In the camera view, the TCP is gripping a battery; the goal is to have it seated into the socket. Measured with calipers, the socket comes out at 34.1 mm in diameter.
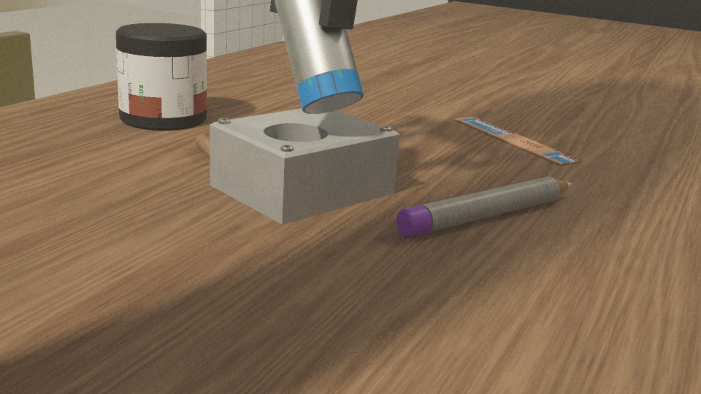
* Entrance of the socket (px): (295, 132)
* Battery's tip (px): (333, 103)
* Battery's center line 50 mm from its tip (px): (310, 14)
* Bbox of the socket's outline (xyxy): [263, 123, 328, 141]
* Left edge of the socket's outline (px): (263, 130)
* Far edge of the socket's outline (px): (297, 123)
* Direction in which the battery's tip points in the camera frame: [0.25, 0.96, -0.13]
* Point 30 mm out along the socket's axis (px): (298, 76)
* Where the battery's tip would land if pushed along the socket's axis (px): (331, 135)
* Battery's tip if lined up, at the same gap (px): (297, 100)
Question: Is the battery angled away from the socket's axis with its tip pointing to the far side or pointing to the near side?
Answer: Near side
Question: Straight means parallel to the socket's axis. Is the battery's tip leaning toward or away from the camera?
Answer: It's leaning toward the camera.
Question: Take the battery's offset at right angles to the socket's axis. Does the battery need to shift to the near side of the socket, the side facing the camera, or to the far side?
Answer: far
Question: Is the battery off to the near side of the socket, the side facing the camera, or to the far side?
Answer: near
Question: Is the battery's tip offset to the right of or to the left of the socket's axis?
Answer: Right
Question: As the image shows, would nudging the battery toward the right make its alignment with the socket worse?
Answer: Yes
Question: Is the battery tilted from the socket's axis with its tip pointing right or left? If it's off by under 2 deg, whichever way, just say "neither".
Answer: Right
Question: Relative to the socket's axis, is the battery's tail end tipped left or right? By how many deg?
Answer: Left, 17 deg
